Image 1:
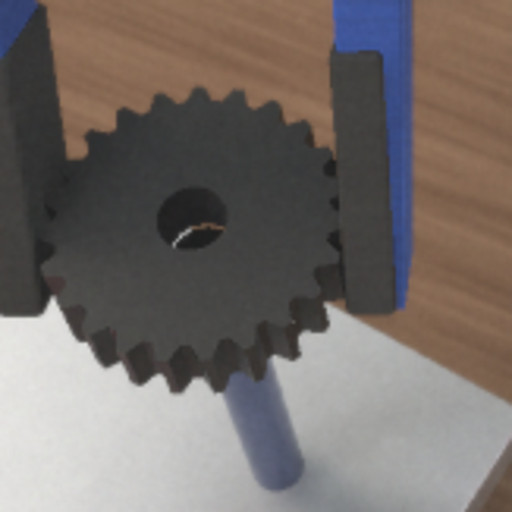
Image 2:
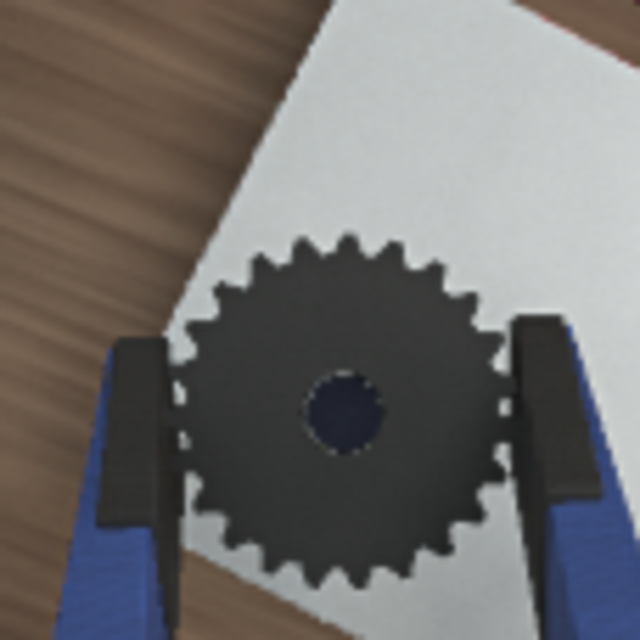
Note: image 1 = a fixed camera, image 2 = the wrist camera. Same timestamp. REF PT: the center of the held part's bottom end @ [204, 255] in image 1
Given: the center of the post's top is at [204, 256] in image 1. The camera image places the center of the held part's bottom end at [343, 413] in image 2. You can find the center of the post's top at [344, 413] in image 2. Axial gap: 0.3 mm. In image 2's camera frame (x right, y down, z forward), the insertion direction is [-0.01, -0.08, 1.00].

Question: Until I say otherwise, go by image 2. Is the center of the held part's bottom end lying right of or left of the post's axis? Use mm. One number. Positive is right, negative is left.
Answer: -0.1
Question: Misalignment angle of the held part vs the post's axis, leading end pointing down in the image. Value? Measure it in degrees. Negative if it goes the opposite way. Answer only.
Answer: 0
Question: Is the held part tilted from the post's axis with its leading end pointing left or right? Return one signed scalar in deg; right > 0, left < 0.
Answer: 0
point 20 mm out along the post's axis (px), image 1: [172, 165]
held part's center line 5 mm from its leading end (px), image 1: [197, 234]
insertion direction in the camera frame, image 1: [0.08, 0.52, 0.85]
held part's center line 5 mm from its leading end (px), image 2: [343, 413]
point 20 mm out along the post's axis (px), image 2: [343, 412]
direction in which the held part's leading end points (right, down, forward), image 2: [-0.01, -0.08, 1.00]
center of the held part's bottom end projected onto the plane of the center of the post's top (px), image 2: [343, 413]
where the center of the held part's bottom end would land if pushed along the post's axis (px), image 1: [205, 256]
